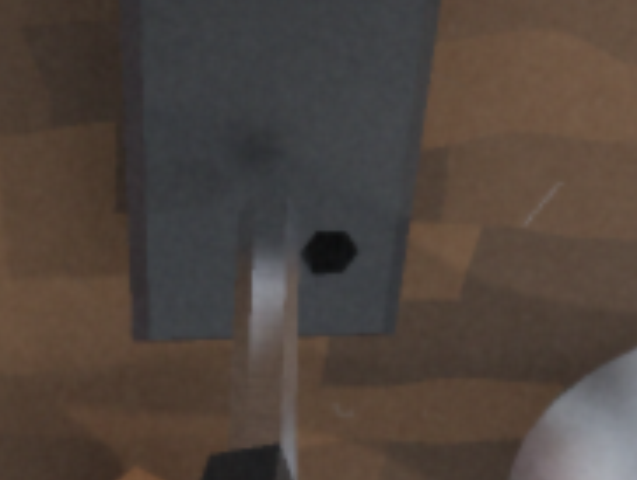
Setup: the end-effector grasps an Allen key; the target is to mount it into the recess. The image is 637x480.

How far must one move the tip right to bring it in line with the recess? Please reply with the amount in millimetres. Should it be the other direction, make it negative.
4.9
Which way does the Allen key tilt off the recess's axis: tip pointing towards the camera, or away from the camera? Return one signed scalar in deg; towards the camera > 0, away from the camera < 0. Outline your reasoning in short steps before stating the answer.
If it were straight, the Allen key would be seen about 35° from end-on
It's seen about 44° from end-on
Its back end leans 44 - 35 = 9° away from the camera, so its tip points towards the camera
So: 9
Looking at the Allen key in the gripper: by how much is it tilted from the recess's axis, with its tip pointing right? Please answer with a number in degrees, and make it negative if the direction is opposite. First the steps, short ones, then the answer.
Tip at [269, 211]
20 mm back along its center line: [263, 382]
If it were straight, that would be at [290, 354]
The difference has a component of 32.0 px left
At about 12.12 px/mm, that's 32.0 / 12.12 = 2.6 mm
Its back end leans asin(2.6 / 20) = 7° that way, so its tip points right
So: 7
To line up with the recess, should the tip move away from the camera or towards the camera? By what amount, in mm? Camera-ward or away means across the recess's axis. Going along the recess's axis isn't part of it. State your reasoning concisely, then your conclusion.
Tip at [269, 211], recess at [329, 252]
Gap along the axis ≈ 4.9 mm
Pushed straight in, it lands at [264, 180]
Its miss has a component of 83.1 px towards the camera
Scale that way ≈ 8.8 px/mm
Offset = 83.1 / 8.8 = 9.4 mm
So: 9.4 mm away
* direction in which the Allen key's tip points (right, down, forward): [0.04, -0.85, 0.52]
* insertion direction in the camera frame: [-0.06, -0.75, 0.65]
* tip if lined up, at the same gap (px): [335, 283]
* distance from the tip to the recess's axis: 10.6 mm
